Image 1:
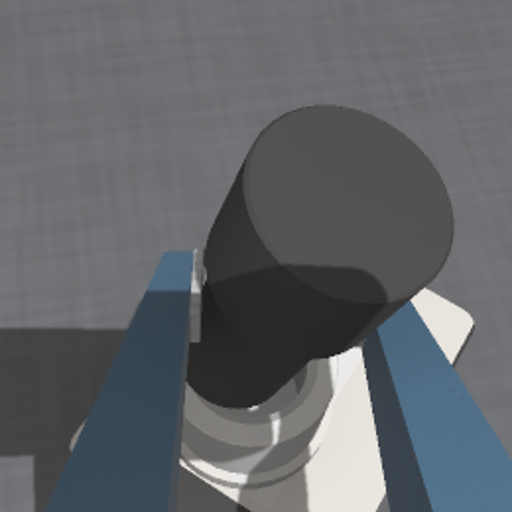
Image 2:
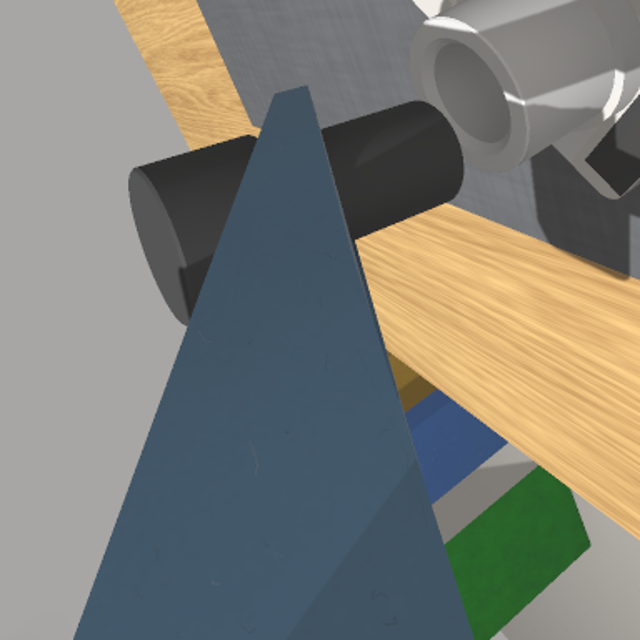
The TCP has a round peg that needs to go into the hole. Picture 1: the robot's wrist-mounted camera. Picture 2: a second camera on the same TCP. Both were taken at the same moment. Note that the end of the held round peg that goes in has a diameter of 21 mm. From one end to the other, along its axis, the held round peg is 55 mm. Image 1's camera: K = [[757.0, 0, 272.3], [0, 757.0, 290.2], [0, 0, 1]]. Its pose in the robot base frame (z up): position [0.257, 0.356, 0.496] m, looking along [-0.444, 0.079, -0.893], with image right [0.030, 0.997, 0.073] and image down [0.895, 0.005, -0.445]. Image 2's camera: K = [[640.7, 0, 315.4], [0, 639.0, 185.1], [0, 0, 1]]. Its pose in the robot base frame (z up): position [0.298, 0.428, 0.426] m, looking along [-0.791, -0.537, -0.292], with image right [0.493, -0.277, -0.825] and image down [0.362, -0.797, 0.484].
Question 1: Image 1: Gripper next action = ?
Tilt the round peg's rear end 13° left, pivoting on its tip. Shift the round peg 3.7 mm right and 4.3 mm away from the camera. Then push it straight in.
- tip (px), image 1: (233, 352)
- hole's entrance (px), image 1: (252, 359)
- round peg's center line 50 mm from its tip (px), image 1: (338, 217)
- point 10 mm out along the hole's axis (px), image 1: (255, 340)
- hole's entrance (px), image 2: (462, 98)
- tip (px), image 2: (426, 152)
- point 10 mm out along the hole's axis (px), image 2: (424, 120)
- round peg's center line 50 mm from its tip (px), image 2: (186, 238)
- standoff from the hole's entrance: 13.7 mm
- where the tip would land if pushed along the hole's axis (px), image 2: (478, 121)
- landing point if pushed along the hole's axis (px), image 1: (231, 378)

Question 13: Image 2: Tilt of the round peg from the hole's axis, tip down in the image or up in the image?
down

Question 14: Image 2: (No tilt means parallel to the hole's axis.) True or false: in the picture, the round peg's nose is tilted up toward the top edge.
False
